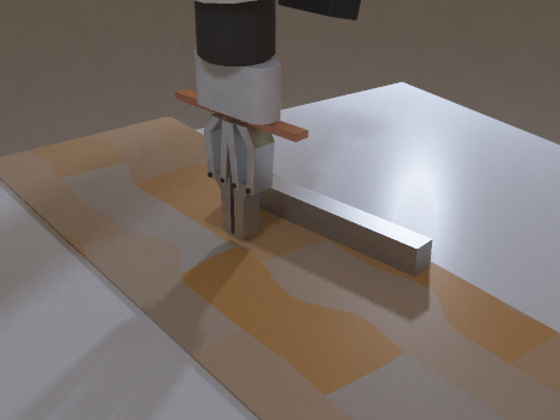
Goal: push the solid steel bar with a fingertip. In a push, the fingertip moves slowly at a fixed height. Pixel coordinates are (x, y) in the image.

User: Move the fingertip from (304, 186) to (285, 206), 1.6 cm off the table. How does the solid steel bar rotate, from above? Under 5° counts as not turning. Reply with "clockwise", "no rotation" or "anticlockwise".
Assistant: anticlockwise
